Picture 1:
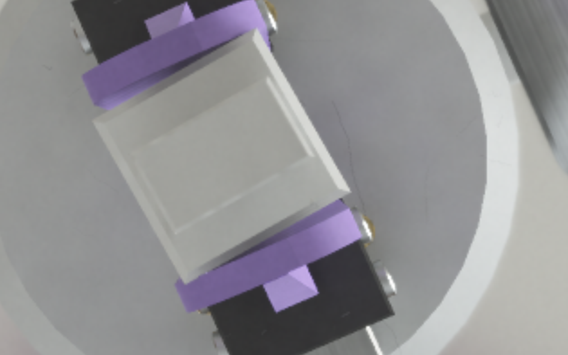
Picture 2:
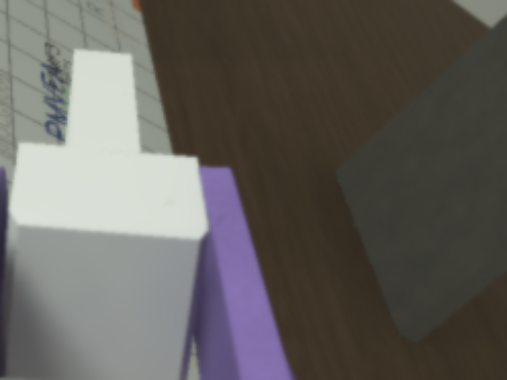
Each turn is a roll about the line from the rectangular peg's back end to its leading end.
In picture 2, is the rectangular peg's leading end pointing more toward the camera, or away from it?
Away
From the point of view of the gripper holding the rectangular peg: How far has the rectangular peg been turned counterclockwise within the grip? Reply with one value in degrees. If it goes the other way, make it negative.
-5
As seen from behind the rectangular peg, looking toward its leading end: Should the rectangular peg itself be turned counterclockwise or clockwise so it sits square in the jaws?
Counterclockwise
